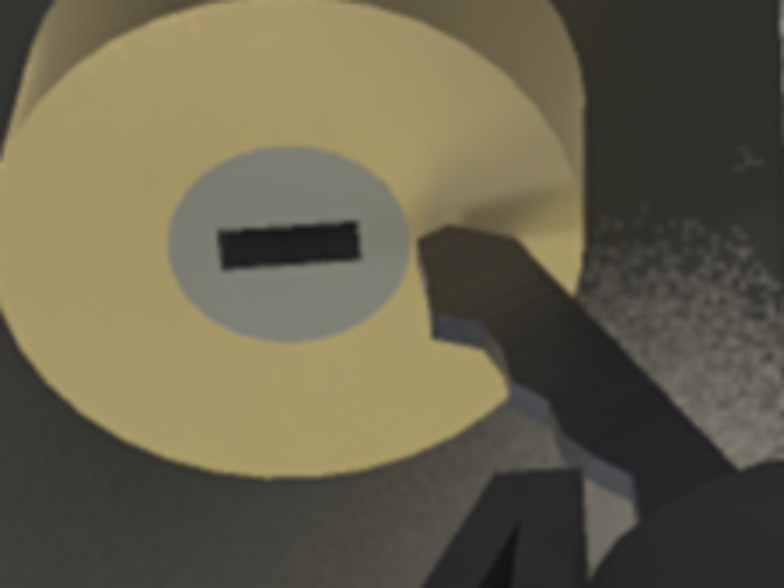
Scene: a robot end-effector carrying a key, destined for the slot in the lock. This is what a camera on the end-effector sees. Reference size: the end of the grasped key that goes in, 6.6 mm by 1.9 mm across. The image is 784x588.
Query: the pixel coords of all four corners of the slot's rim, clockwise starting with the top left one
(216, 229), (358, 219), (362, 260), (220, 270)
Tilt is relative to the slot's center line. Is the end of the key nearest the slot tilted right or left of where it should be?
left
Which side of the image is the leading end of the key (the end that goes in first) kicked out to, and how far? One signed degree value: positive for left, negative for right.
33°
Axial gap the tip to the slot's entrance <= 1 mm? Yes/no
yes
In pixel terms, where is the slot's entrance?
(289, 245)
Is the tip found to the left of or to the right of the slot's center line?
right
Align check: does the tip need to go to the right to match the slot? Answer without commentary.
no
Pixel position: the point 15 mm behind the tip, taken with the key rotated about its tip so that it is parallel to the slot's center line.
(419, 427)
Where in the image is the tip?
(432, 244)
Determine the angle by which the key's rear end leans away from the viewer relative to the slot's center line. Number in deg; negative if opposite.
1
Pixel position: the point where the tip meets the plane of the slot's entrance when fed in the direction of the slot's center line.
(433, 236)
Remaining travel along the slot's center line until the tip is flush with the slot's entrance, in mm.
0.8 mm
